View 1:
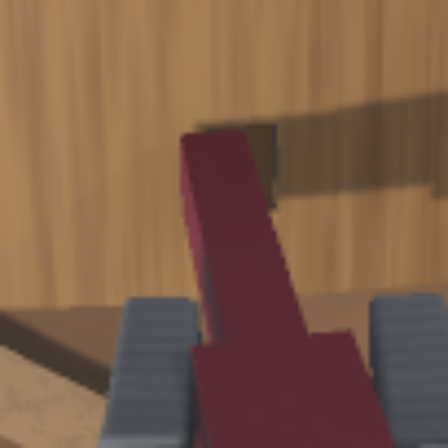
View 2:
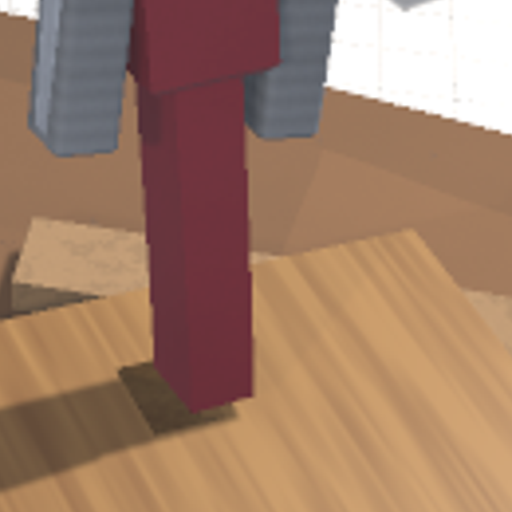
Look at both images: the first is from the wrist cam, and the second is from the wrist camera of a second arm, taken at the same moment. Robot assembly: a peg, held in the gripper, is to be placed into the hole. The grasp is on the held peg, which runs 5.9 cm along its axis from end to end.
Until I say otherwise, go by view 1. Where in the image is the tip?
[212, 169]

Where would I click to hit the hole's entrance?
[242, 169]

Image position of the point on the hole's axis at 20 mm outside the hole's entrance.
[263, 234]

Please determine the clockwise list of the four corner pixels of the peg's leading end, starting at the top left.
[179, 134], [244, 130], [244, 202], [181, 207]

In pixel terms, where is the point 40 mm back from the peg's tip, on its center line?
[268, 385]

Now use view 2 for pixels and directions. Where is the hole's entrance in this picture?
[170, 393]

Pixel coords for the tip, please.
[204, 382]

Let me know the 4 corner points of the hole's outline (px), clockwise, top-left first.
[115, 369], [185, 352], [226, 417], [154, 435]

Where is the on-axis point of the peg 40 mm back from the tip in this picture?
[187, 65]

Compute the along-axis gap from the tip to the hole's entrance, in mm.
1.3 mm

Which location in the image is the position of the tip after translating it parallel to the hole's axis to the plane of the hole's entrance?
[203, 390]

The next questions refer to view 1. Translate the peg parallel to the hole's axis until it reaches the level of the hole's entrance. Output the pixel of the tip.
[211, 165]

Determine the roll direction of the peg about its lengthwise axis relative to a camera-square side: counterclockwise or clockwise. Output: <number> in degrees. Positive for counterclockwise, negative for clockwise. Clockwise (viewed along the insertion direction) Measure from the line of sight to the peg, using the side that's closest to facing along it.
-11.3

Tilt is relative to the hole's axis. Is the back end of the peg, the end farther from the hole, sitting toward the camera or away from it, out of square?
Away from it

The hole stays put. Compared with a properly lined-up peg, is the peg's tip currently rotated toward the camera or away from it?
The tip is rotated 11.1° toward the camera.

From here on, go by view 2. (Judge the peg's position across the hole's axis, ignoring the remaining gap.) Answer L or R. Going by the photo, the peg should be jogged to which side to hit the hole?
L

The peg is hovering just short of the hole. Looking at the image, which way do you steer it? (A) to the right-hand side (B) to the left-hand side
B
